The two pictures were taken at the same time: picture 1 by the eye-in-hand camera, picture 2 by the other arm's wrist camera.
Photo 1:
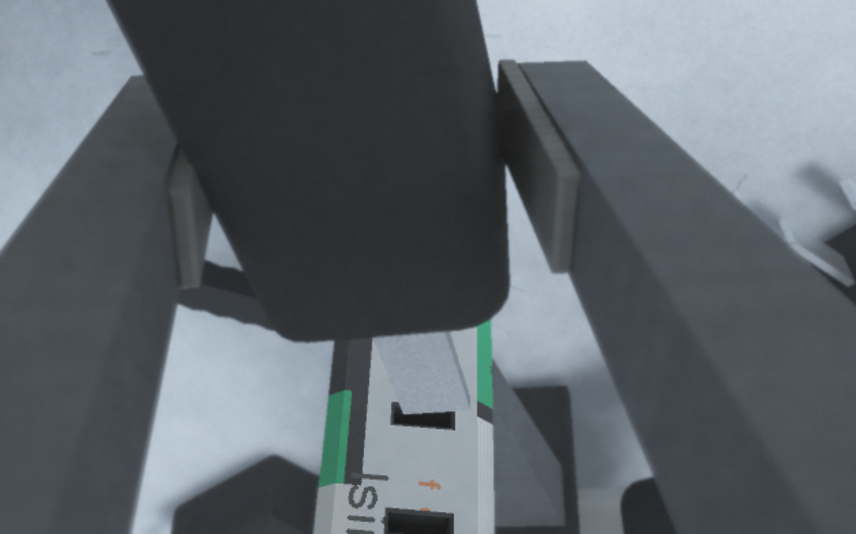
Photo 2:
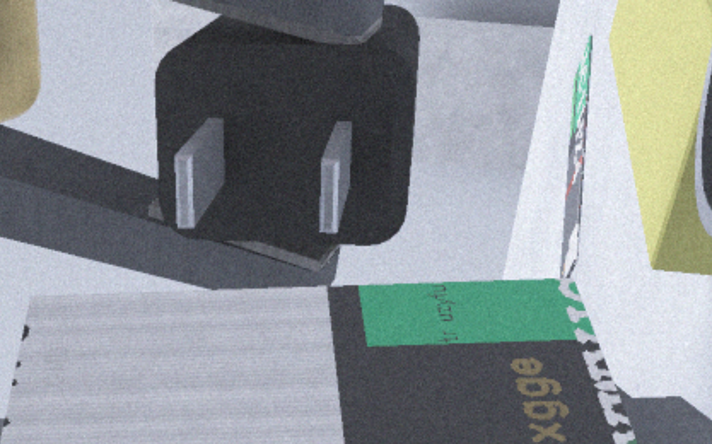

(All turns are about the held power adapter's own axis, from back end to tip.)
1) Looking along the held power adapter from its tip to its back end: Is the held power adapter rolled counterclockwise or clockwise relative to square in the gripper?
counterclockwise
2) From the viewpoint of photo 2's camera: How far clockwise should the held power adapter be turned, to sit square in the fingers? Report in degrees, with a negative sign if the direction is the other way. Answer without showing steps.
+8.3
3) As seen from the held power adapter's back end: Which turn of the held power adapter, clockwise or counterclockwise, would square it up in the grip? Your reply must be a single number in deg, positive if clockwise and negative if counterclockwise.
-8.3
